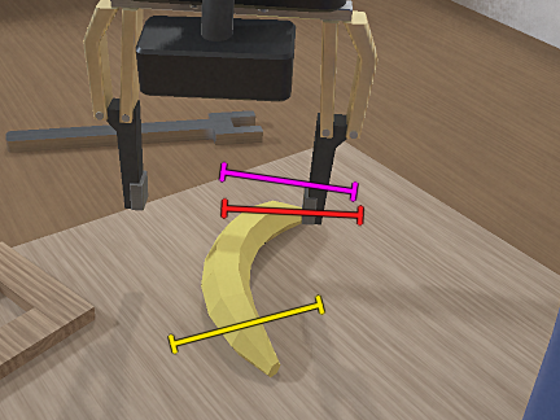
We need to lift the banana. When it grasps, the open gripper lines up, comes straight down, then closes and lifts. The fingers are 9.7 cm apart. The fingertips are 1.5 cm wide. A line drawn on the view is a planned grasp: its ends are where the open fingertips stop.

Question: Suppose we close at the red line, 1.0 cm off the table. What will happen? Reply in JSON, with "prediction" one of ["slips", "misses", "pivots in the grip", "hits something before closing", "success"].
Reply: {"prediction": "slips"}
